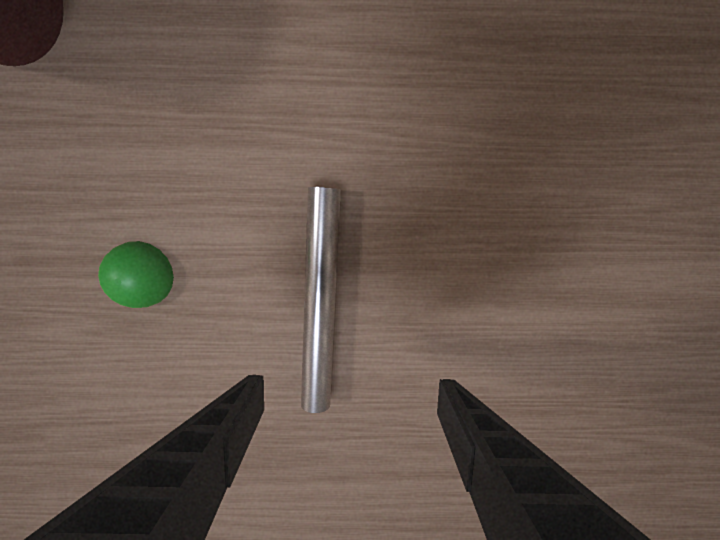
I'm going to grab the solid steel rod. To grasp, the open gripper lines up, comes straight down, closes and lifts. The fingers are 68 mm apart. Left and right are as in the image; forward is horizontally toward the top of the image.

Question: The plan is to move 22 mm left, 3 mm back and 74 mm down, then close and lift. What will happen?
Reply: It's held firmly, and lifts cleanly.

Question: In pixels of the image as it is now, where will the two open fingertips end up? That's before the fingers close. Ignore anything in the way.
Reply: (259, 331) and (373, 333)

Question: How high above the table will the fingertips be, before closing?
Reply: 2 mm
